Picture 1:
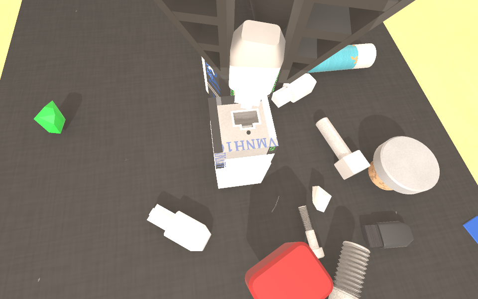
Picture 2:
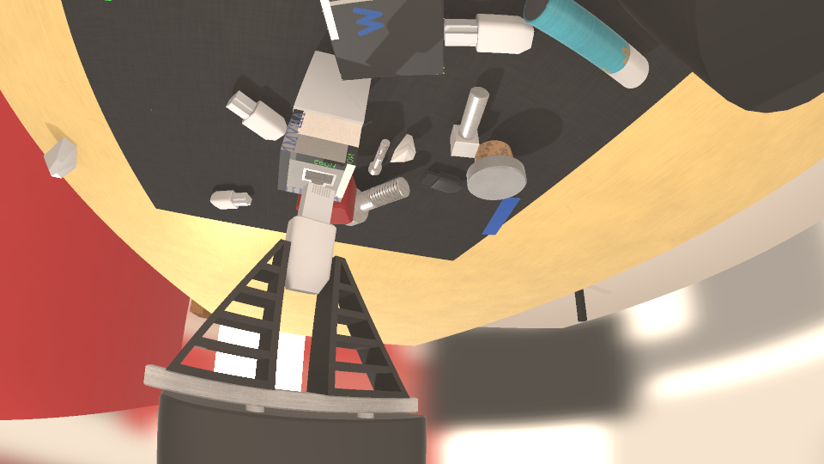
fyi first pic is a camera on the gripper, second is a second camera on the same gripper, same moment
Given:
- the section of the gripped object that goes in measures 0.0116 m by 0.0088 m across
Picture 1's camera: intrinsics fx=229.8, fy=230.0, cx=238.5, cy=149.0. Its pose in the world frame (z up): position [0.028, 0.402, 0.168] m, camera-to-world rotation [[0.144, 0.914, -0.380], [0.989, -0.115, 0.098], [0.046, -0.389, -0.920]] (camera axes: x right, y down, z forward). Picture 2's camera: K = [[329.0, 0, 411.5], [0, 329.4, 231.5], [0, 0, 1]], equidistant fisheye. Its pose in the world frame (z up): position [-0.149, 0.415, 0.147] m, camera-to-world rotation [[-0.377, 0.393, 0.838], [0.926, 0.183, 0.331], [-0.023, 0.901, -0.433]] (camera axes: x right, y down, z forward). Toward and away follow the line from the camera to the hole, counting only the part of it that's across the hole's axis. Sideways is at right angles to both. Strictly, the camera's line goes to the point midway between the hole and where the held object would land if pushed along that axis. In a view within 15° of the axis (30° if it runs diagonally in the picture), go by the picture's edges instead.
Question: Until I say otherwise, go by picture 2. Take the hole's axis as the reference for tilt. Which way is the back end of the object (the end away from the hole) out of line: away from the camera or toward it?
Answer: Away from the camera
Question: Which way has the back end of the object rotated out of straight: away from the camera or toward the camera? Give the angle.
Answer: Away from the camera, 8°
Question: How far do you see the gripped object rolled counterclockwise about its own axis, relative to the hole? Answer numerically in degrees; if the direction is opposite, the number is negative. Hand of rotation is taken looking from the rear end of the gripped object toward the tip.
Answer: -16
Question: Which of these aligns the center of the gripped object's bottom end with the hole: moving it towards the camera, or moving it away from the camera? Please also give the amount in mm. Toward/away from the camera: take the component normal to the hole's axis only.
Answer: 5.1 mm away
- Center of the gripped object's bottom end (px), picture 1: (247, 98)
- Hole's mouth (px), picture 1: (245, 117)
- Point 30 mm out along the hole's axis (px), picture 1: (251, 76)
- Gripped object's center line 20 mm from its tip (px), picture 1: (252, 73)
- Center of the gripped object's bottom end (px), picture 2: (319, 188)
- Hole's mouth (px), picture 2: (318, 177)
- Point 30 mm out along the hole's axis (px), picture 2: (306, 241)
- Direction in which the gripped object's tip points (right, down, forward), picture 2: [0.07, -0.95, 0.32]
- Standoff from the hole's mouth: 8.7 mm
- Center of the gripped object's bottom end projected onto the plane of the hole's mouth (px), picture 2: (322, 171)
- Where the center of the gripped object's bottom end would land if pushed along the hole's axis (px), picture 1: (246, 108)
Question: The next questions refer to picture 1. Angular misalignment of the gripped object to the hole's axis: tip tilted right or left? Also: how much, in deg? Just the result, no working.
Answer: 2 degrees left
